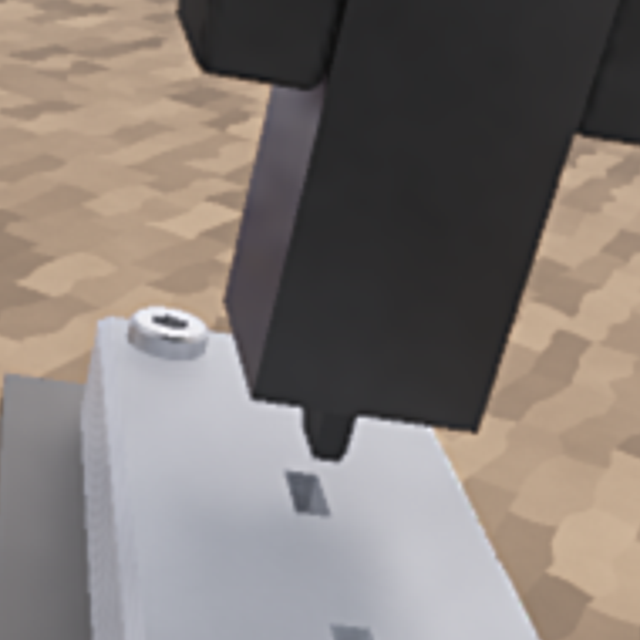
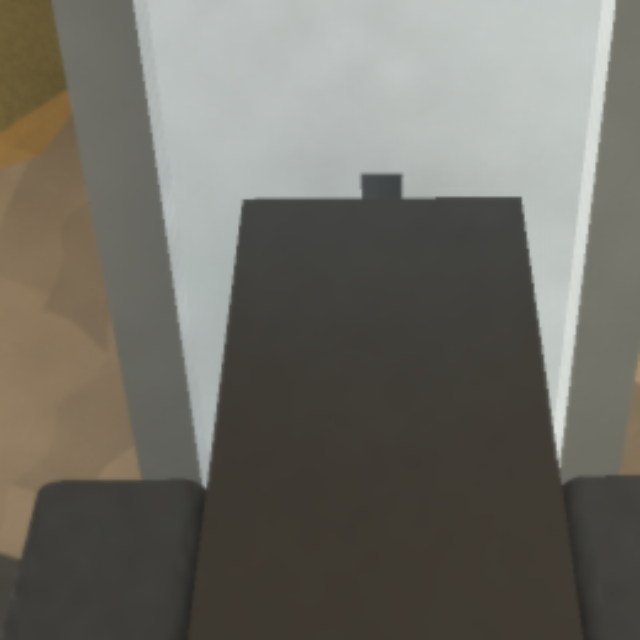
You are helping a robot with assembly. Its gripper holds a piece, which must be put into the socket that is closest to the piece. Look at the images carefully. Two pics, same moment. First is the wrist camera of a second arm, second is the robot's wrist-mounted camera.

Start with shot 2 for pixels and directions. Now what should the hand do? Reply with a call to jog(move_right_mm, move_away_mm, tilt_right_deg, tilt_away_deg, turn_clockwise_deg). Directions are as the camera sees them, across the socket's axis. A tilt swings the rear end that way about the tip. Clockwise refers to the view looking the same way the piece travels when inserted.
jog(0.0, 0.0, 0, 0, 0)

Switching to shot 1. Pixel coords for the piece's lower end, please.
(320,445)

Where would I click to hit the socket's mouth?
(307,493)

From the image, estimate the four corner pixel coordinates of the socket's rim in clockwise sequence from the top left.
(283,469), (317,474), (332,517), (295,512)

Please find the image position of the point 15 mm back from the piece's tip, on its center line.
(374,242)

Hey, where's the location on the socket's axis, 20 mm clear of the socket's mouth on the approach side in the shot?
(379,226)

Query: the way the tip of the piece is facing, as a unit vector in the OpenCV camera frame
[-0.16, 0.86, 0.49]

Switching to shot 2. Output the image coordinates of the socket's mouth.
(382,216)

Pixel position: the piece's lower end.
(382,254)

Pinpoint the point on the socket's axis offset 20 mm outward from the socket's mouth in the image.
(384,445)

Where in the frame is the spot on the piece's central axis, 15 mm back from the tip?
(383,430)

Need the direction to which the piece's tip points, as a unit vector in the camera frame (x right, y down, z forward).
[-0.01, -0.66, 0.75]

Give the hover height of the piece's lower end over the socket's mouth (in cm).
0.4

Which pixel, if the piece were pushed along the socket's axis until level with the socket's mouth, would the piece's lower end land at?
(382,216)

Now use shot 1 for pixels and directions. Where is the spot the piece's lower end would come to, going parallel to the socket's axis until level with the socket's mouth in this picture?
(307,493)
